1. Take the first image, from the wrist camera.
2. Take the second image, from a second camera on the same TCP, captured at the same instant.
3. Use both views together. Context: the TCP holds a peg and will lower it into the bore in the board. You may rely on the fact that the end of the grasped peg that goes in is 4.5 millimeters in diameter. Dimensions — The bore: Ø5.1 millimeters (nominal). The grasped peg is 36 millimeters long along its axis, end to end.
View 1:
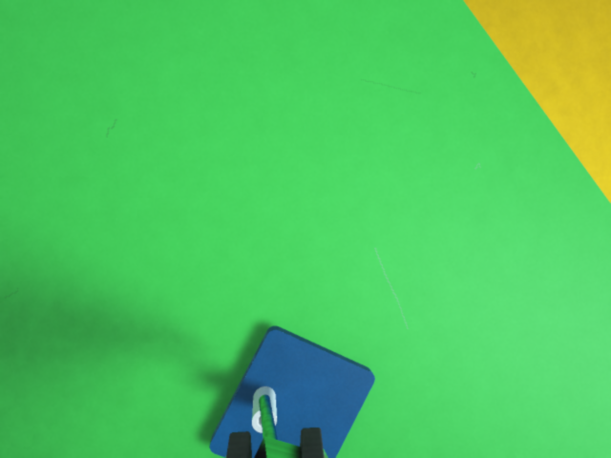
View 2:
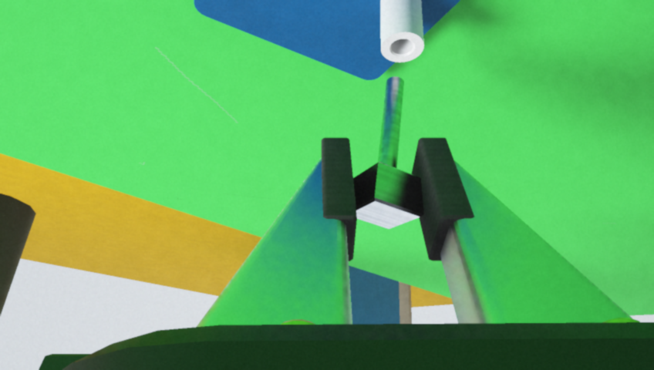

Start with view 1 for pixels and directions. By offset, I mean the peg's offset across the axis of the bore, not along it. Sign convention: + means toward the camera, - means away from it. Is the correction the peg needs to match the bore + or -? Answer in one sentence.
The correction is -.
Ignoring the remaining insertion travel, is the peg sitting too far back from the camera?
No.
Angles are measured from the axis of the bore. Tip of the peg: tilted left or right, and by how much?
Left by 6°
